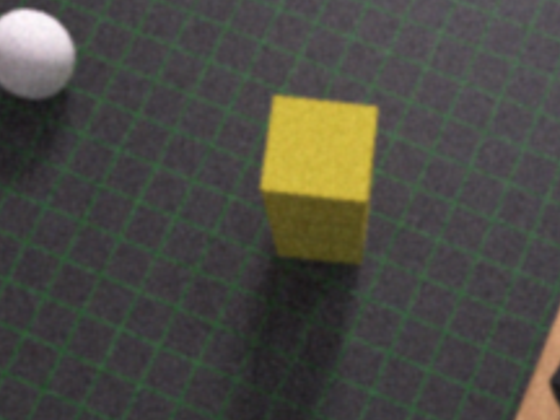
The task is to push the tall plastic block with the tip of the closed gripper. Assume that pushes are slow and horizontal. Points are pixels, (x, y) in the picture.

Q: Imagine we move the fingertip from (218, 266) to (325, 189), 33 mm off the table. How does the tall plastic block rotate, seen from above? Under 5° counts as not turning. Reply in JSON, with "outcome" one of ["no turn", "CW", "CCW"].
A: {"outcome": "no turn"}
